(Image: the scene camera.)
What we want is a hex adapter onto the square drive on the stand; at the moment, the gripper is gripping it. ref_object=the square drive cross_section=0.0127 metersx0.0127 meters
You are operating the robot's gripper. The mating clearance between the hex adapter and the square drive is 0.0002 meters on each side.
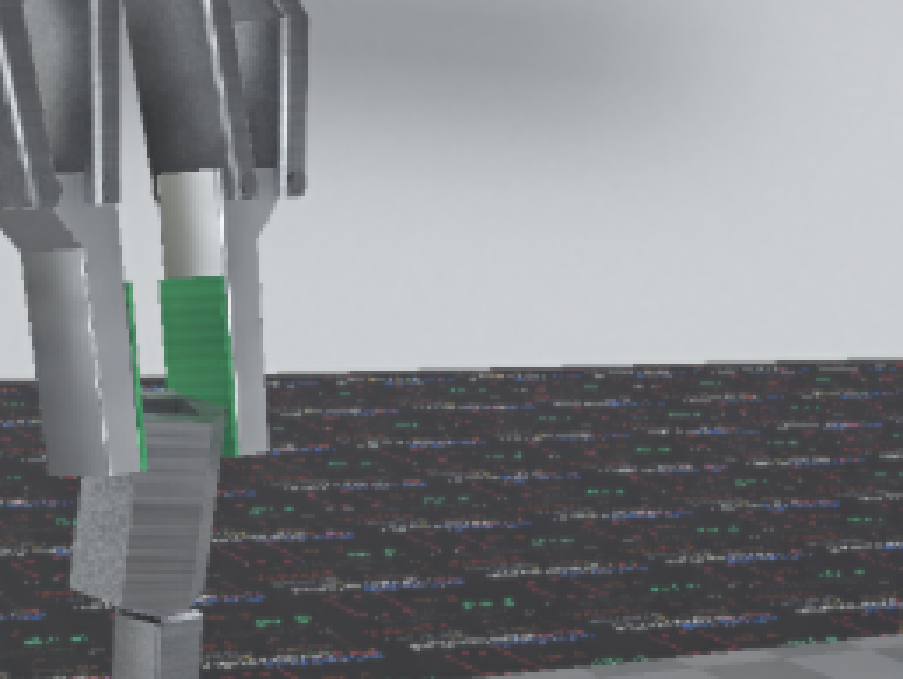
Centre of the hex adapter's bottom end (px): (137, 589)
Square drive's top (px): (159, 609)
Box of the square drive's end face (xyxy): [119, 600, 198, 618]
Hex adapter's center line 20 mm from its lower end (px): (149, 492)
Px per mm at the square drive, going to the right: 5.1
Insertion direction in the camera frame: [-0.08, 0.98, 0.19]
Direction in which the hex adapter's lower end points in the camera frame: [-0.16, 0.95, 0.25]
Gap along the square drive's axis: 3.9 mm
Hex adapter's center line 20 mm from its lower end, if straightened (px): (141, 490)
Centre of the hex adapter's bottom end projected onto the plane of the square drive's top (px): (136, 608)
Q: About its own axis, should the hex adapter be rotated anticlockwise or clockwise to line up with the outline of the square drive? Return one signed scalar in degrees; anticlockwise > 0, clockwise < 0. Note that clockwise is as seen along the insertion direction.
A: 29
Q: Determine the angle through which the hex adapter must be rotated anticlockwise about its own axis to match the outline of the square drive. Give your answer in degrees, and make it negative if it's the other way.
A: 29
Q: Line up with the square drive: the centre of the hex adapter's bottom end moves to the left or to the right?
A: Right
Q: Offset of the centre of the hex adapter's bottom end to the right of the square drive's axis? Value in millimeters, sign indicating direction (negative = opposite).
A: -4.4
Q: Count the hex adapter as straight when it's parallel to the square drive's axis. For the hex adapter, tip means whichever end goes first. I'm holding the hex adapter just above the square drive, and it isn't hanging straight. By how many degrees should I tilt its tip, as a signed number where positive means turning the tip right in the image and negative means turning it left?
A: 4°
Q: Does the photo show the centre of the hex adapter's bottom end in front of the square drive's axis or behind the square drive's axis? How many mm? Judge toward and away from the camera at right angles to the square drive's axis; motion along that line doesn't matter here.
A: Can't tell exactly from this view: probably between 11.0 mm in front and 2.0 mm behind. A closer look or another angle would help.
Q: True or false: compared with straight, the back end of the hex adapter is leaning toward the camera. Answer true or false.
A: true
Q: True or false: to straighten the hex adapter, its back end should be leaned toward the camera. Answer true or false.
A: false
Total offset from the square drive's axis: 4.4 mm
